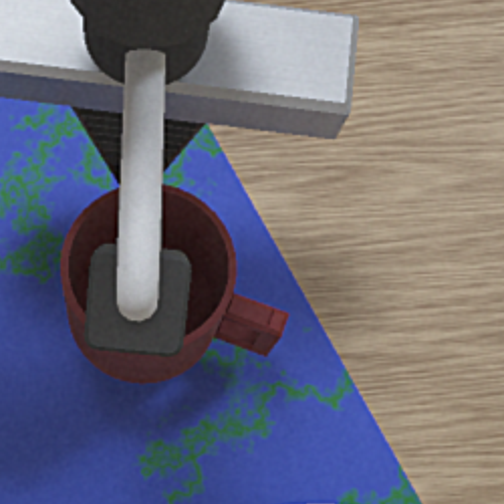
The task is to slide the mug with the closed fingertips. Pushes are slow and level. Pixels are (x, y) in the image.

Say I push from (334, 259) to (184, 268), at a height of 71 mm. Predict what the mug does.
It slides along with almost no turn.
